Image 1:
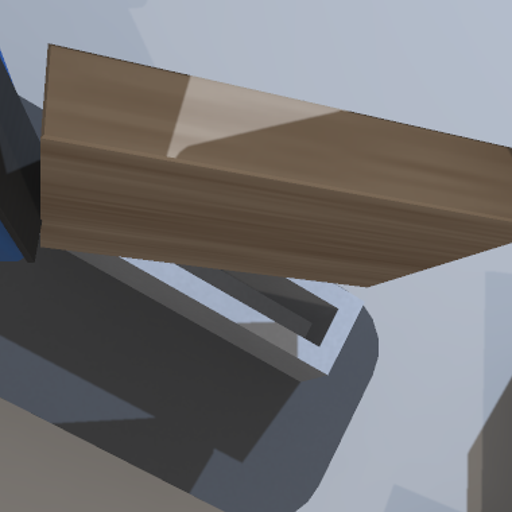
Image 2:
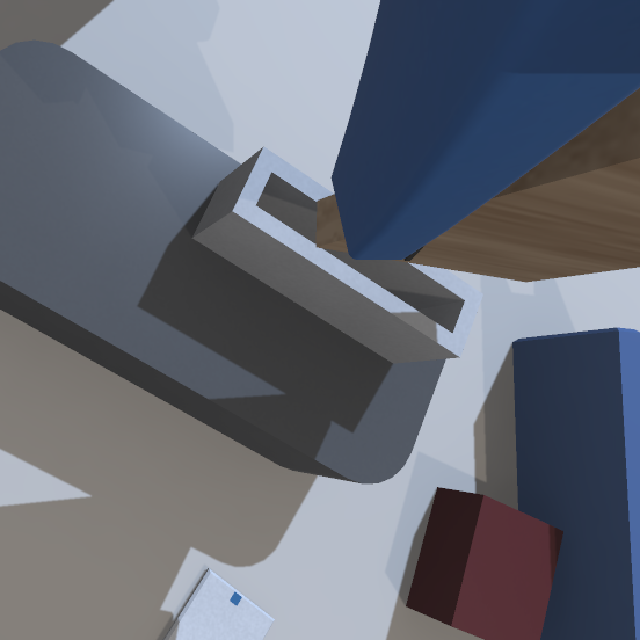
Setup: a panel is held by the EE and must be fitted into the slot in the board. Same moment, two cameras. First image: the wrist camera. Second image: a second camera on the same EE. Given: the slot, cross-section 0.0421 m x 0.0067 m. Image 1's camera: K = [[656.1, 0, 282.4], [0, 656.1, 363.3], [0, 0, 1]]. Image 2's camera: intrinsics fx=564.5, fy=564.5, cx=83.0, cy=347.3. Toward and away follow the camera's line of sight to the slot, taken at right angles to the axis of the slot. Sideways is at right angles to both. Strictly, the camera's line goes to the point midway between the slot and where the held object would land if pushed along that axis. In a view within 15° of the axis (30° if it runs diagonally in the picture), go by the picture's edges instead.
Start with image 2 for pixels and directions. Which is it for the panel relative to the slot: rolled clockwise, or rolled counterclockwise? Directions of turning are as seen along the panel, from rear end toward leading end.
Counterclockwise
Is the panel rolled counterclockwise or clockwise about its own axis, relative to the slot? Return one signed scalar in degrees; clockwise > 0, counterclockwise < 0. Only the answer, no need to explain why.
-25
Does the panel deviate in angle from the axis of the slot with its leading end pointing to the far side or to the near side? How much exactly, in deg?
Near side, 5°
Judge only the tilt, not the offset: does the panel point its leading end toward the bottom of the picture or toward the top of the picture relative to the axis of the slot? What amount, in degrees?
Up, 5°
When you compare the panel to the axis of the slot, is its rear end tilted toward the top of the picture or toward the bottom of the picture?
Down
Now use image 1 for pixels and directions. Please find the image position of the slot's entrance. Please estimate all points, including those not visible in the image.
(205, 256)
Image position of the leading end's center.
(219, 244)
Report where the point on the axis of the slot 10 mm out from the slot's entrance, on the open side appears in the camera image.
(215, 236)
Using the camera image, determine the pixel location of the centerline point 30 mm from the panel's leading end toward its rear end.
(312, 169)
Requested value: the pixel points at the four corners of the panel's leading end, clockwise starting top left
(44, 193), (368, 242), (366, 287), (40, 247)
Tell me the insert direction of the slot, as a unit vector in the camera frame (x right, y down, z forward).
[-0.24, 0.10, 0.97]
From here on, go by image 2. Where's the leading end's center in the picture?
(429, 245)
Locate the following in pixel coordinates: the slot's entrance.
(364, 255)
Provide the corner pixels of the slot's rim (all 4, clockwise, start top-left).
(271, 171), (464, 300), (452, 333), (255, 205)
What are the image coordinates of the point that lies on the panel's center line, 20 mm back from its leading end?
(592, 208)
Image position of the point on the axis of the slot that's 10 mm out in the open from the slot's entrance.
(412, 238)
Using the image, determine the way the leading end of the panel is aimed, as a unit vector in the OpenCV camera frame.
[-0.35, 0.04, 0.94]
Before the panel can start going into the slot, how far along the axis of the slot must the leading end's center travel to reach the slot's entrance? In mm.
12.7 mm
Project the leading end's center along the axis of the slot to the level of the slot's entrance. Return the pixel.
(366, 265)
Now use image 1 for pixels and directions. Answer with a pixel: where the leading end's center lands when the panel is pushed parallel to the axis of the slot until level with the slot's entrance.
(206, 268)
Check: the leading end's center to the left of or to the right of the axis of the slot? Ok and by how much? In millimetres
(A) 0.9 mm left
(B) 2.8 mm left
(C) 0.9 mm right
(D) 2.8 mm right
C
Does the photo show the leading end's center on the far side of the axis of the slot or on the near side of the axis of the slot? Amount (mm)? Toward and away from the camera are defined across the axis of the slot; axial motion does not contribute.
Near side, 1.6 mm
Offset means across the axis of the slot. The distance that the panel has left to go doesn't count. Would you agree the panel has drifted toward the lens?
Yes
